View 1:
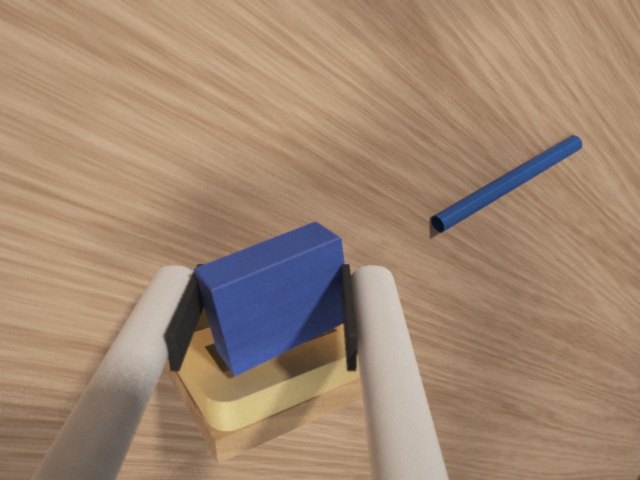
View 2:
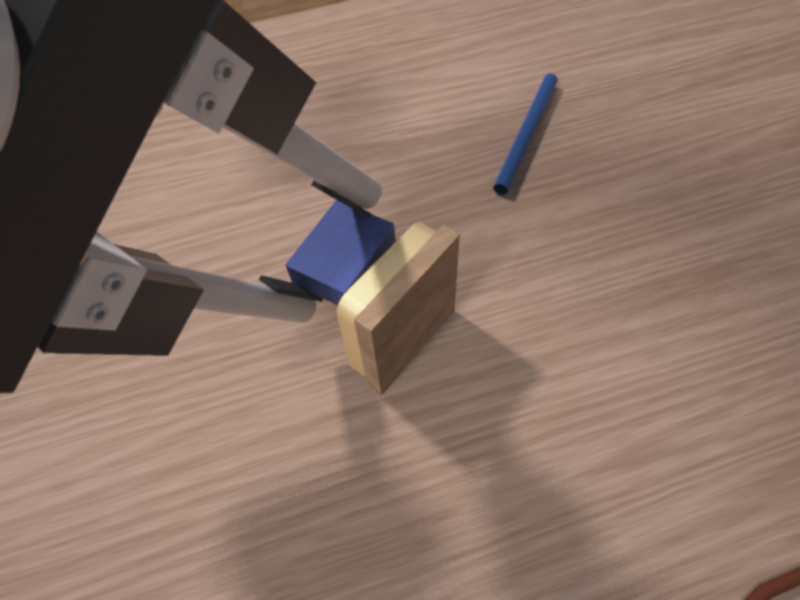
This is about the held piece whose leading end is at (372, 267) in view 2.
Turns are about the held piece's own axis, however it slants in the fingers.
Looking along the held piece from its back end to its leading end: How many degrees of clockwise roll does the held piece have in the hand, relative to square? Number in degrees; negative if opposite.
-31
